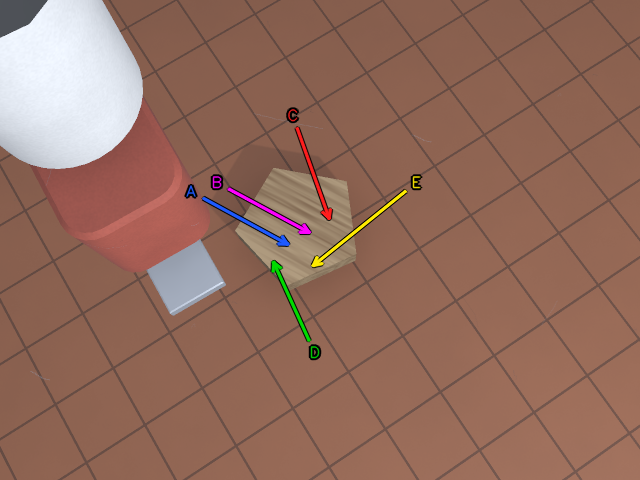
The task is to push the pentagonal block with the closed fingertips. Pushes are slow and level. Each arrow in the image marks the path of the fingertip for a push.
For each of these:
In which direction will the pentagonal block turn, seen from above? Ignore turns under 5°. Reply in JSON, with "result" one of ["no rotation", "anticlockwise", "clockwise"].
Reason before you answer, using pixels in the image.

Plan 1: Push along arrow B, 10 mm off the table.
Center of mass: (300, 227)
Path: (229, 189) to (309, 232)
The line of the push goes through the center of mass.
That leaves almost no lever to turn it.
Answer: {"result": "no rotation"}
